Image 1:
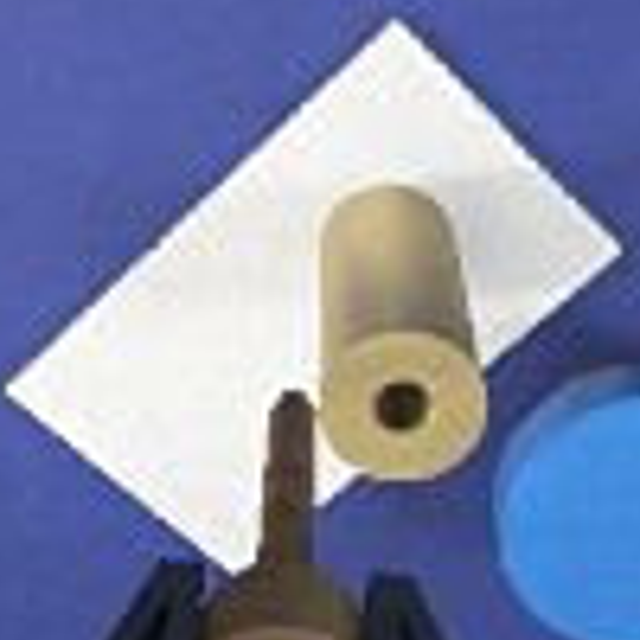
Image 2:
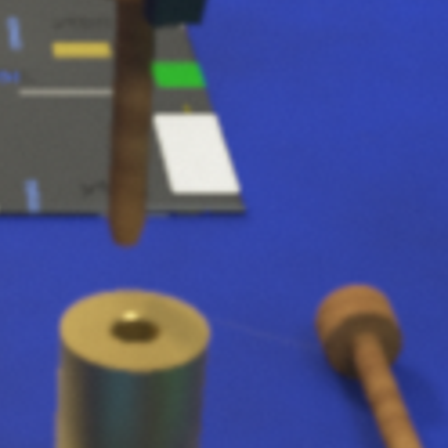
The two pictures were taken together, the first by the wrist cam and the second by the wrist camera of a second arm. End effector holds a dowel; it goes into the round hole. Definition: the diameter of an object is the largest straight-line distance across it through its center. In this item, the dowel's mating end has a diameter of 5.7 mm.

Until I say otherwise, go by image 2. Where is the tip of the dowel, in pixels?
x=125, y=240
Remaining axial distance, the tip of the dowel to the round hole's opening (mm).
7 mm
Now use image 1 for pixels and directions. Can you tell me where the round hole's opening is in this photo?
x=402, y=408
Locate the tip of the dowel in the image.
x=293, y=403
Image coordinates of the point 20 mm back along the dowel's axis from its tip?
x=288, y=498
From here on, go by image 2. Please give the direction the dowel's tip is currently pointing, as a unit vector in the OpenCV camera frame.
[-0.05, 0.91, 0.40]
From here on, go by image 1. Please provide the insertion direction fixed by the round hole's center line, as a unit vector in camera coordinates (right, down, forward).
[-0.03, -0.40, 0.91]
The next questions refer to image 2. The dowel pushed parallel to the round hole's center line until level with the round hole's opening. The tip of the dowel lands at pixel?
x=123, y=279
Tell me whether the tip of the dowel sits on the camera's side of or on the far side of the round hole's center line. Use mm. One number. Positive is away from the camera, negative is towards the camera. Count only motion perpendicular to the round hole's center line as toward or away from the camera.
+14
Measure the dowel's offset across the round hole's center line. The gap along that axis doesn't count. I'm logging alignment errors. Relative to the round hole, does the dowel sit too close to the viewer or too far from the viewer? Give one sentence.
It sits too far from the viewer.
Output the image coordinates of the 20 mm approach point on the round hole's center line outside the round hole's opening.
x=142, y=205
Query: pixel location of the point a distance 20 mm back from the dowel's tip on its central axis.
x=131, y=118
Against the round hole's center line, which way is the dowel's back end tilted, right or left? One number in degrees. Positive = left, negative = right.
0
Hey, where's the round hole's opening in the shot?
x=134, y=329
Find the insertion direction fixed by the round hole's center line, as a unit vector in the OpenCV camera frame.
[-0.06, 0.91, 0.40]
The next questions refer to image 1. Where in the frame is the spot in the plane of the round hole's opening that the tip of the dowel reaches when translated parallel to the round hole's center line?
x=294, y=377
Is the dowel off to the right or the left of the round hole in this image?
The left
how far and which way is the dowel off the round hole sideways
13 mm left
